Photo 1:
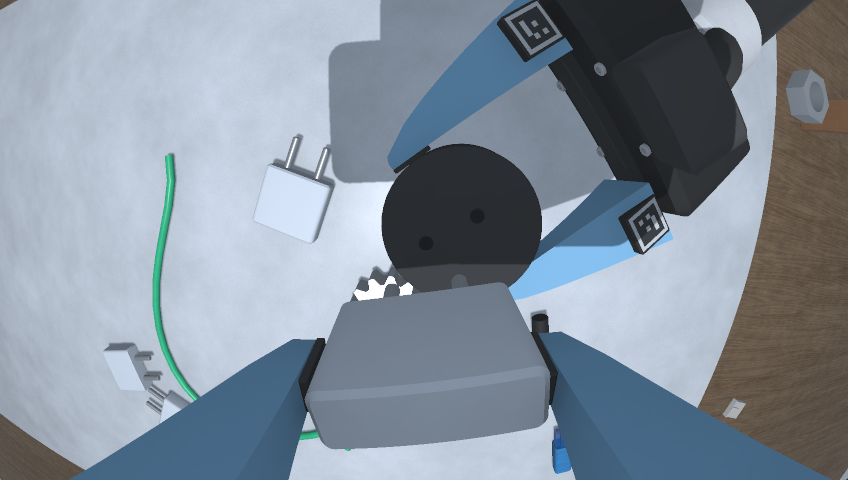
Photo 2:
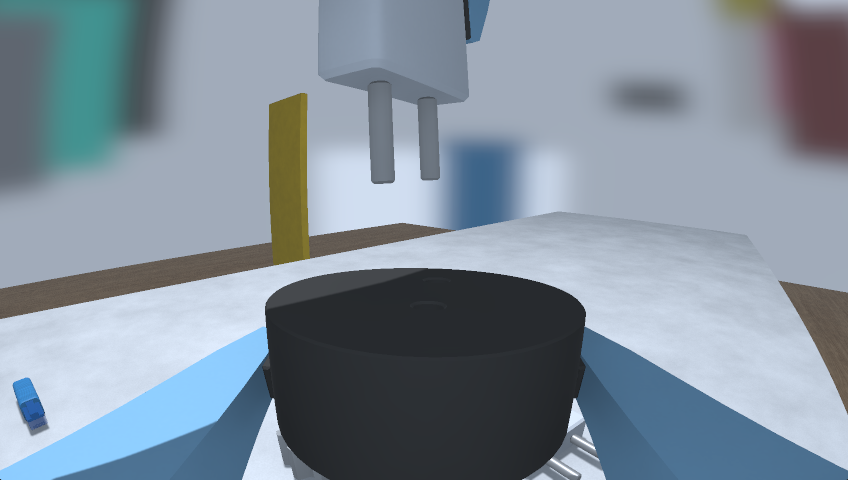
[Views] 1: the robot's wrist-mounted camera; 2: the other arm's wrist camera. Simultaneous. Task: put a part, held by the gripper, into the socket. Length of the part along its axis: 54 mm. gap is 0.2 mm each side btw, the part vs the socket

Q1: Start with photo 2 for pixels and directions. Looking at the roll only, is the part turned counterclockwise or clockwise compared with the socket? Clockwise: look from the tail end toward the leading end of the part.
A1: clockwise
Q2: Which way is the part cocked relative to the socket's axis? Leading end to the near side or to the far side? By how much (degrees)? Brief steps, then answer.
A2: If it were straight, the part would be seen about 93° from end-on
It's seen about 89° from end-on
Its tail end leans 93 - 89 = 4° to the near side, so its leading end points to the far side
So: far side, 4 degrees
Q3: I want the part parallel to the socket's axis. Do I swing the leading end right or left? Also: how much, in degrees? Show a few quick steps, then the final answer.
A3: Leading end at (409, 181)
30 mm back along its center line: (403, 39)
If it were straight, that would be at (413, 42)
The difference has a component of 8.9 px left
At about 4.78 px/mm, that's 8.9 / 4.78 = 1.9 mm
Its tail end leans asin(1.9 / 30) = 4° that way, so its leading end points right
So: left, 4 degrees
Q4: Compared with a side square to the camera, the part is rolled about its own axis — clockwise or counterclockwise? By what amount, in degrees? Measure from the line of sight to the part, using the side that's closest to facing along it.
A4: clockwise, 30 degrees
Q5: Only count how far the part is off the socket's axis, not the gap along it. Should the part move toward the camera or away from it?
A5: toward
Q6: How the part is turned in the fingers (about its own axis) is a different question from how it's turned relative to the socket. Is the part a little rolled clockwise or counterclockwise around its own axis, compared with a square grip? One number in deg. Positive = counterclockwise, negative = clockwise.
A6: 6
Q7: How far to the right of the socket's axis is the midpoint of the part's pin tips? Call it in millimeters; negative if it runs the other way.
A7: -4.9
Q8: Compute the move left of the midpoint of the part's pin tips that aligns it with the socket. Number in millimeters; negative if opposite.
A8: -4.9
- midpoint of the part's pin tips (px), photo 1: (425, 285)
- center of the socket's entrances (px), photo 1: (451, 230)
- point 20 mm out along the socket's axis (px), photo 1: (450, 249)
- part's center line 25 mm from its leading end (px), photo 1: (426, 329)
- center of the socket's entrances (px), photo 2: (433, 291)
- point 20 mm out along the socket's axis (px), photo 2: (435, 176)
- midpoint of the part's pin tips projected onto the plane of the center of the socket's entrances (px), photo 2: (407, 276)
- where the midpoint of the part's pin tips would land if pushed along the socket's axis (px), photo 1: (430, 262)
